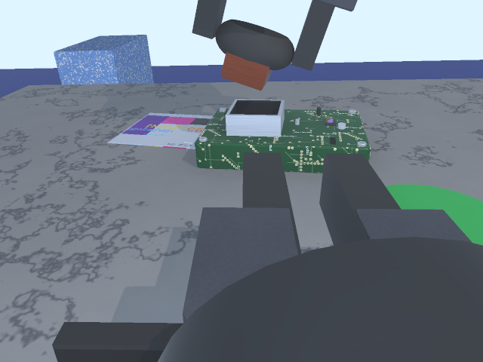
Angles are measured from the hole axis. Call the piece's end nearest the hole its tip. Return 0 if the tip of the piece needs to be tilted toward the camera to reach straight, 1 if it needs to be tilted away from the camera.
0
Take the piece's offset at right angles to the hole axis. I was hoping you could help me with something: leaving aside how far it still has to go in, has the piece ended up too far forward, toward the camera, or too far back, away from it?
back
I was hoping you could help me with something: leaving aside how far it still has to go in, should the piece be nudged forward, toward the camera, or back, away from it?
forward
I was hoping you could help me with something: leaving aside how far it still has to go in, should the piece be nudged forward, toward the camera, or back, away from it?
forward
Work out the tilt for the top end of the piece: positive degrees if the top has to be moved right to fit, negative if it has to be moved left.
-17°
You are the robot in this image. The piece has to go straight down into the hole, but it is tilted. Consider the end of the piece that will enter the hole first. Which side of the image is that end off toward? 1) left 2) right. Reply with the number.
1
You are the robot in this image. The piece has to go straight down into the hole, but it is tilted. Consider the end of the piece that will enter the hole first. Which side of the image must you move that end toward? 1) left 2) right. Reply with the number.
2
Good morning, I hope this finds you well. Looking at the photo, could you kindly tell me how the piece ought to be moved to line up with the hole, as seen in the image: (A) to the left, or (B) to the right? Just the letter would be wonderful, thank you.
B
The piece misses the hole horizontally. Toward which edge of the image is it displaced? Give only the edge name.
left
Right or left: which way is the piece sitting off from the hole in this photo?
left
